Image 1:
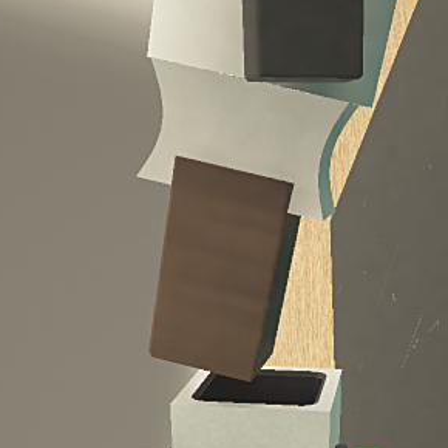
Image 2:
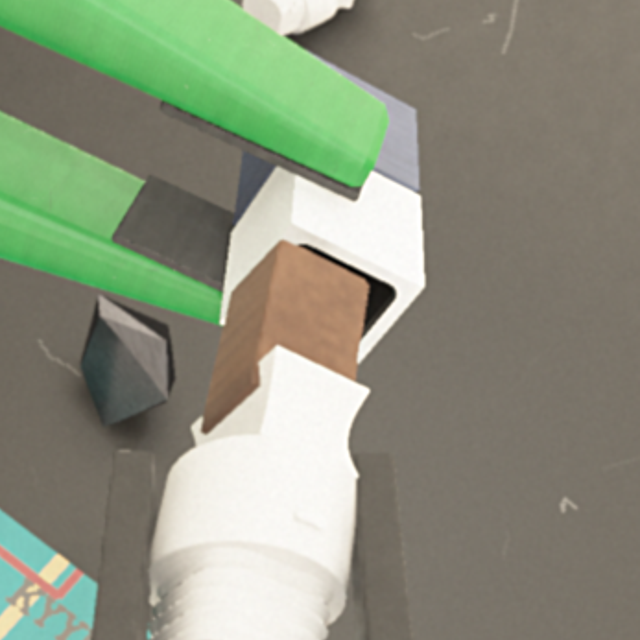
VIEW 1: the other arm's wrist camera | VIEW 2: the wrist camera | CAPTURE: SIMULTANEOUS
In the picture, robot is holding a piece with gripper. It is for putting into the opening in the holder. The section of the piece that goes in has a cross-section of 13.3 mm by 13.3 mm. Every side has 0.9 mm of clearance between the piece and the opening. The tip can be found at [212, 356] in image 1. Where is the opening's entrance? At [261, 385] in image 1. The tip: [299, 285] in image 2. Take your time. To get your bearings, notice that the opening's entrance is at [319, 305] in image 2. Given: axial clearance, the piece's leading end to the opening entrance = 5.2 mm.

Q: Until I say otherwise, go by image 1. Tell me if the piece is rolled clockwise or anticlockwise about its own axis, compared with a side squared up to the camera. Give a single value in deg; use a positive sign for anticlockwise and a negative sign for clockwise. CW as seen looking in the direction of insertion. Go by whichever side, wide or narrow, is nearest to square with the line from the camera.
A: -11
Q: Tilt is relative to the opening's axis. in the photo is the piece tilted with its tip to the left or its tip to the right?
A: left
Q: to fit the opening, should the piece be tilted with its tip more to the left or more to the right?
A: right
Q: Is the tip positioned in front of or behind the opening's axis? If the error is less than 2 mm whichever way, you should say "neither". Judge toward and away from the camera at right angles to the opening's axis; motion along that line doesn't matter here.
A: in front
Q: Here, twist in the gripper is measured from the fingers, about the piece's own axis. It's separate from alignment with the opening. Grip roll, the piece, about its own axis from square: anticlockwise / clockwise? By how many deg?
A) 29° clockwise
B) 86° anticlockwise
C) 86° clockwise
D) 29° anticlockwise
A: A
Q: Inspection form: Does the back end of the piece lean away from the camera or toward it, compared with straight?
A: The back end leans 2° toward the camera.
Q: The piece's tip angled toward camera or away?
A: away
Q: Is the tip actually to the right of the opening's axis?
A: no
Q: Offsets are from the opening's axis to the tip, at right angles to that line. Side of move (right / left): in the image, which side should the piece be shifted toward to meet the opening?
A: Right
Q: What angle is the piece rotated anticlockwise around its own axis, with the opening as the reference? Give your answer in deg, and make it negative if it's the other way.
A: -2
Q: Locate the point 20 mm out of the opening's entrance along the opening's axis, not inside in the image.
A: [261, 227]
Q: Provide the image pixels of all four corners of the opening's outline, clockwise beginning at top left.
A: [217, 368], [323, 372], [312, 404], [193, 399]
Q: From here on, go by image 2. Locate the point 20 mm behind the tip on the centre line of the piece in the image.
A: [276, 413]
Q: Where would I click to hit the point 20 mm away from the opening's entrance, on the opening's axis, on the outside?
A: [314, 410]
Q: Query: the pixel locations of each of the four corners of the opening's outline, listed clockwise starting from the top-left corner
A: [299, 243], [397, 291], [338, 362], [243, 318]
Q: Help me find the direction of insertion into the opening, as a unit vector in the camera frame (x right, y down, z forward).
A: [0.06, -0.69, 0.72]
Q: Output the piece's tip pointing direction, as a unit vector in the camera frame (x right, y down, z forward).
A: [0.15, -0.80, 0.58]
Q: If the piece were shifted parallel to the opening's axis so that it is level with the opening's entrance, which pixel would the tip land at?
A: [300, 260]
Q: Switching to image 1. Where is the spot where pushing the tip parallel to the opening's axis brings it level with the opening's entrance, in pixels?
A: [213, 396]
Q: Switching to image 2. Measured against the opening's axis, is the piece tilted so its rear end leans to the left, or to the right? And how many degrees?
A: 5° left
